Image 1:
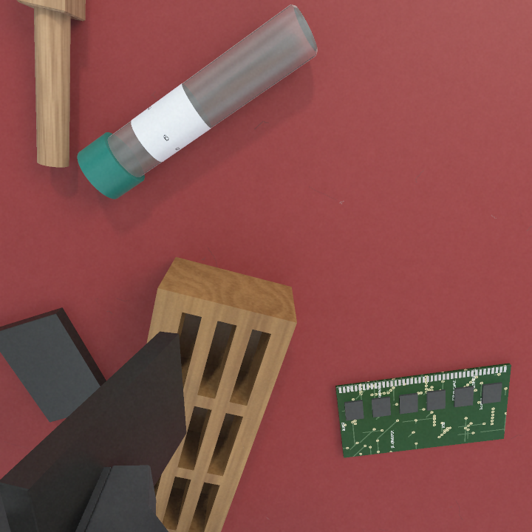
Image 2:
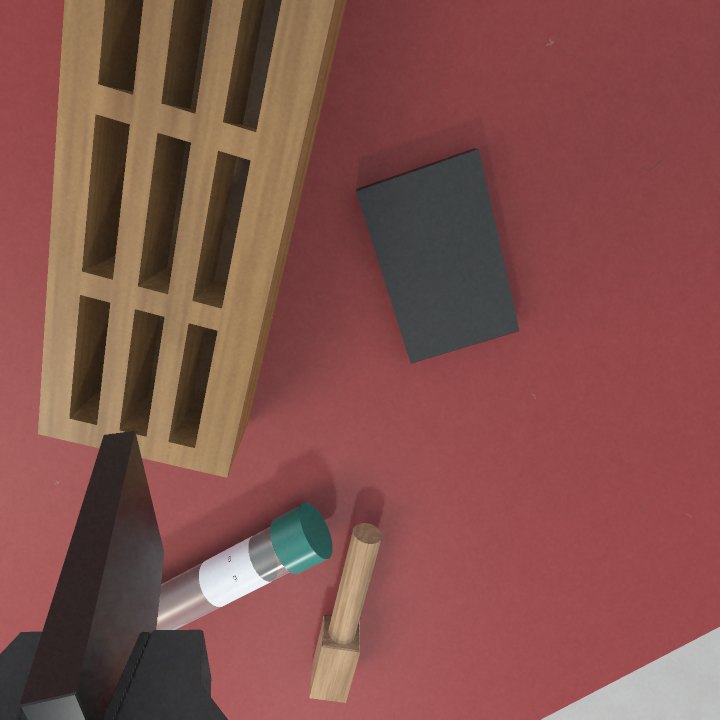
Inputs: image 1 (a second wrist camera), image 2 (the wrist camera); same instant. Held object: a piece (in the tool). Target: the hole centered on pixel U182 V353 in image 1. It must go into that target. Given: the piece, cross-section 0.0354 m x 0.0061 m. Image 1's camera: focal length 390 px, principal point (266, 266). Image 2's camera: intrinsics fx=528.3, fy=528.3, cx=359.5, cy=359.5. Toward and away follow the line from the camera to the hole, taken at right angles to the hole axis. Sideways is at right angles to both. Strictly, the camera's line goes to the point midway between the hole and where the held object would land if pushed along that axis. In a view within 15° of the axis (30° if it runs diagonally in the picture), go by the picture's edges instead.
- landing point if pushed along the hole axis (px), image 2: (180, 426)
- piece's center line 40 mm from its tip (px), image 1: (89, 491)
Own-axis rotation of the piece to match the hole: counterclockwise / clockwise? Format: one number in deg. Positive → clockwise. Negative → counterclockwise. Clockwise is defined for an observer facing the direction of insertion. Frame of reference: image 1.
17
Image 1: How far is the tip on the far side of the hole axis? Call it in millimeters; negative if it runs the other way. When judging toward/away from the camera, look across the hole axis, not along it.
-12.4
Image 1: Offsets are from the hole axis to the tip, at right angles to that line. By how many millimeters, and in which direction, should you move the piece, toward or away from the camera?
12.4 mm away from the camera
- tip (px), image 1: (174, 383)
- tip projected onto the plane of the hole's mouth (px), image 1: (191, 328)
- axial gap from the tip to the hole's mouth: 32.1 mm
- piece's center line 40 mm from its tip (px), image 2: (105, 666)
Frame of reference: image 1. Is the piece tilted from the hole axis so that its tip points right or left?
right
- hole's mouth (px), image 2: (191, 388)
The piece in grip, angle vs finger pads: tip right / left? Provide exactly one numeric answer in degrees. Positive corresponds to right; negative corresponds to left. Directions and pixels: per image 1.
14
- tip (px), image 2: (136, 497)
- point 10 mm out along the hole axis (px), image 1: (177, 369)
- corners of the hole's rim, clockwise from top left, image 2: (188, 323), (217, 330), (195, 448), (168, 441)
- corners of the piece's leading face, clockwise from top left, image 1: (160, 331), (179, 333), (186, 432), (169, 429)
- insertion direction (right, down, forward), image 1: [0.00, -0.38, 0.92]
